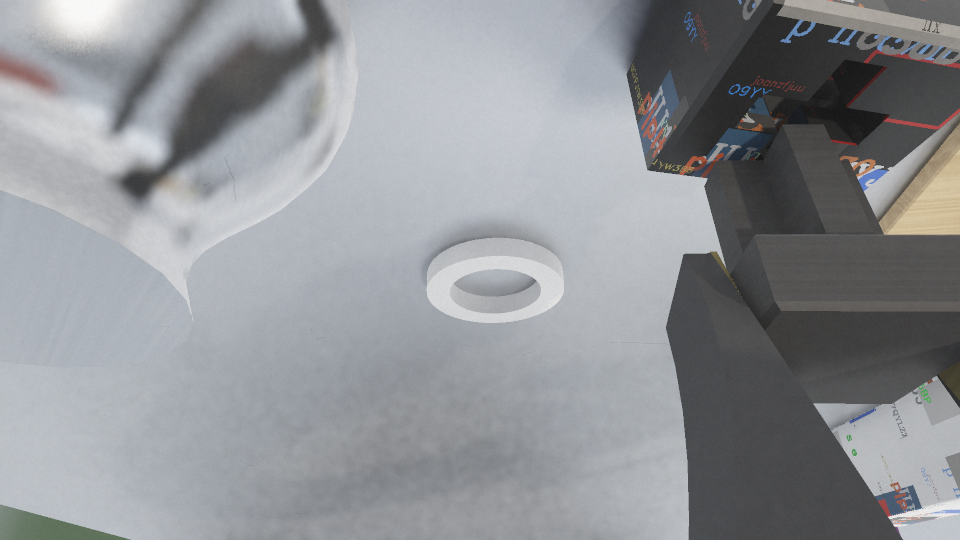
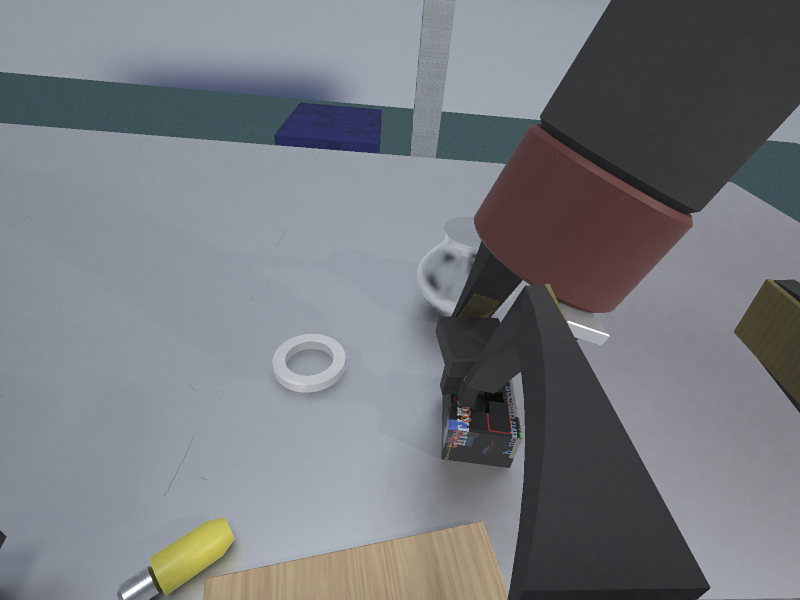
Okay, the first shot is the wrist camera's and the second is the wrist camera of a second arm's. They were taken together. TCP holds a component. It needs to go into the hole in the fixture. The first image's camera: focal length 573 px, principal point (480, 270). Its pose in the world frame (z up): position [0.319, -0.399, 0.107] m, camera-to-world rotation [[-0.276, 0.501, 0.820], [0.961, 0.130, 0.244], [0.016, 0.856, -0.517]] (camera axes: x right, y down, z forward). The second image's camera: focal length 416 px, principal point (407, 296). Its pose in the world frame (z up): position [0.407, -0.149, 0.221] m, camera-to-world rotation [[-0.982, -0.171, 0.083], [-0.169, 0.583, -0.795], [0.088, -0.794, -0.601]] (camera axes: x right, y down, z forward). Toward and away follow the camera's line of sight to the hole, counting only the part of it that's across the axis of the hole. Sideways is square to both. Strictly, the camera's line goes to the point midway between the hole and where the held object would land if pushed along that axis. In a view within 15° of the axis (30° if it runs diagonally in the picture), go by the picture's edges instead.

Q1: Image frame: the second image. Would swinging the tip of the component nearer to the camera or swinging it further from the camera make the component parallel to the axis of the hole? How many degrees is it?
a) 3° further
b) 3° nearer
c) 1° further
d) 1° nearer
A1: a
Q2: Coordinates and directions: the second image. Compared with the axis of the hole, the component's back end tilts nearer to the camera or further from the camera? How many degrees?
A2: 3° further
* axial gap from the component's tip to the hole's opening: 2.2 mm
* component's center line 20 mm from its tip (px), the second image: (469, 365)
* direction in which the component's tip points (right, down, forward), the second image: [-0.13, 0.81, 0.57]
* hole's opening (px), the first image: (811, 121)
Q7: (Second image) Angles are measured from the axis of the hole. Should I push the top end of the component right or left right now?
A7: Left
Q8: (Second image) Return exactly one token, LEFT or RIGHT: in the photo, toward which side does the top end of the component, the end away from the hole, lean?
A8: RIGHT
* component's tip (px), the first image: (774, 173)
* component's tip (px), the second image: (461, 389)
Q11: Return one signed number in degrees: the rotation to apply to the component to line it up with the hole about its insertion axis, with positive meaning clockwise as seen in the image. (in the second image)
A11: 13
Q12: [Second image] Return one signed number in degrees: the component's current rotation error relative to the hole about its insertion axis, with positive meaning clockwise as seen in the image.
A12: -13
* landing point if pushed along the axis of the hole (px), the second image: (461, 392)
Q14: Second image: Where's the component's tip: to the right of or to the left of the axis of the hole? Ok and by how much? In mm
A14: 11.8 mm left
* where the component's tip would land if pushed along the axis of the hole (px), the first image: (771, 165)
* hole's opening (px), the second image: (481, 394)
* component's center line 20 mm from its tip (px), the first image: (804, 255)
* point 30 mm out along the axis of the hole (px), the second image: (492, 359)
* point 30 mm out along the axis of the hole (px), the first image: (872, 259)
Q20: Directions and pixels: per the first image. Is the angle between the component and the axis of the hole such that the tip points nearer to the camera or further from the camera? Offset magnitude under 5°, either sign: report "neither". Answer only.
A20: neither
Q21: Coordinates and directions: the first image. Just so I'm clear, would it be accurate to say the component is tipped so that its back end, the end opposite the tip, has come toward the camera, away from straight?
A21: Yes
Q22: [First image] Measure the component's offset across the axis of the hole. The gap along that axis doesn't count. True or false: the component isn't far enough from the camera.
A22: False
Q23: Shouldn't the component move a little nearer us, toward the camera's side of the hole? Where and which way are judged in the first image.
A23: Yes
